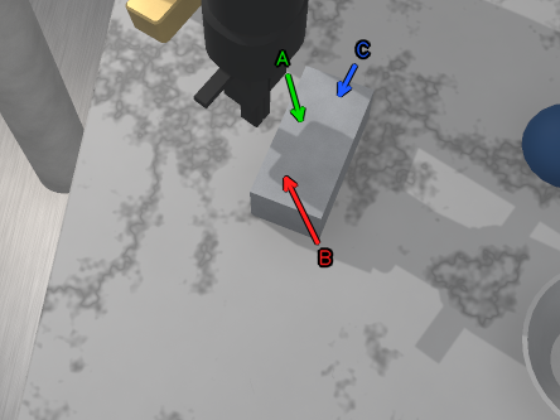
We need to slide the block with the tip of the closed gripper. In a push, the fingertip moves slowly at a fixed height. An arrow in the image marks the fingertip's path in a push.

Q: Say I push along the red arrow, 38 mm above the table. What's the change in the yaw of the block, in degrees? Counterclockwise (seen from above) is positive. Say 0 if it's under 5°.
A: -18
